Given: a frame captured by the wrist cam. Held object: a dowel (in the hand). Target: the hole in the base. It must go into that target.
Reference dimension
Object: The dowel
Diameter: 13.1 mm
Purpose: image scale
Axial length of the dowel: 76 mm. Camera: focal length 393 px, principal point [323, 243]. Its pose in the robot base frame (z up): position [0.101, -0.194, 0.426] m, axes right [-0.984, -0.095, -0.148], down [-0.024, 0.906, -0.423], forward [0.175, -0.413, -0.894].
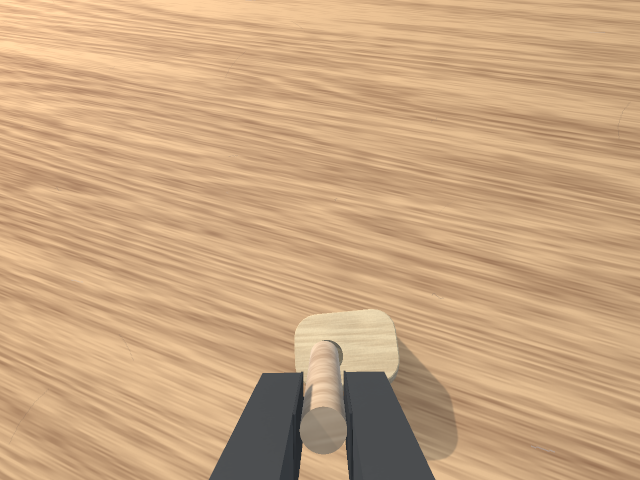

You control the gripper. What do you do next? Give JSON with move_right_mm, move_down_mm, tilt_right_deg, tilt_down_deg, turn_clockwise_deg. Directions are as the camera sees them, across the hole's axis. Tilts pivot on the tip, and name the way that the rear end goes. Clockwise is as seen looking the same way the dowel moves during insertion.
{"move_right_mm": -0.4, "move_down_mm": -1.0, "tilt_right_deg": -7, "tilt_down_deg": -25, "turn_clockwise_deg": 0}
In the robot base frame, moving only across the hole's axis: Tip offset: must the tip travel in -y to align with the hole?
yes
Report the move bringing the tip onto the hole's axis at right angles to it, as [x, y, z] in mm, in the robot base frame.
[0.5, -1.0, 0.0]
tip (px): [324, 354]
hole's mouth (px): [326, 356]
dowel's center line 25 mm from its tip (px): [324, 371]
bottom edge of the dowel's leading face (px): [324, 368]
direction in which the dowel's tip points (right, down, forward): [0.01, 0.01, 1.00]
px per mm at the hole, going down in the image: 2.1
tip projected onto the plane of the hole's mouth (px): [327, 358]
